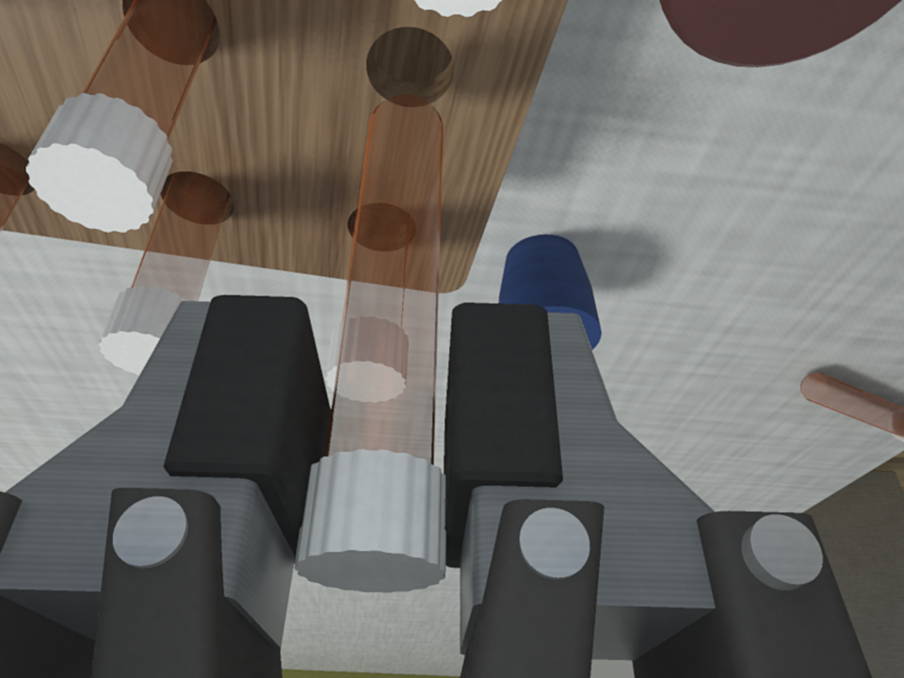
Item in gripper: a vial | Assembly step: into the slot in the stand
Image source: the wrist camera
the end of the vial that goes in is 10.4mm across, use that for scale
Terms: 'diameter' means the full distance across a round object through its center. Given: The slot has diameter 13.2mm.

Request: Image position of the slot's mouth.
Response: (410, 69)

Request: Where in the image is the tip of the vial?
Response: (406, 123)

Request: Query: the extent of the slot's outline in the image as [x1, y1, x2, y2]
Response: [366, 26, 453, 107]

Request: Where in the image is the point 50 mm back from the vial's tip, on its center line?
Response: (380, 445)

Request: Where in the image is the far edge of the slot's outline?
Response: (407, 106)

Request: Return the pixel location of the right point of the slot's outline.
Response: (453, 74)

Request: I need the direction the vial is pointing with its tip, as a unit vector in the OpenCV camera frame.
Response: [0.02, -0.82, 0.58]

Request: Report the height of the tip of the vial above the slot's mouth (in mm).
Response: 11.3 mm

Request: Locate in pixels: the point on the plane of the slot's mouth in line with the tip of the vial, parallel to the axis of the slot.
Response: (410, 76)

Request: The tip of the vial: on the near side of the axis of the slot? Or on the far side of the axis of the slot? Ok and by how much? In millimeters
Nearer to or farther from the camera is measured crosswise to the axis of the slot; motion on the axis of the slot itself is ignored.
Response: Far side, 1.2 mm

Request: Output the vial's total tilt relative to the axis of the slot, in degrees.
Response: 0 degrees
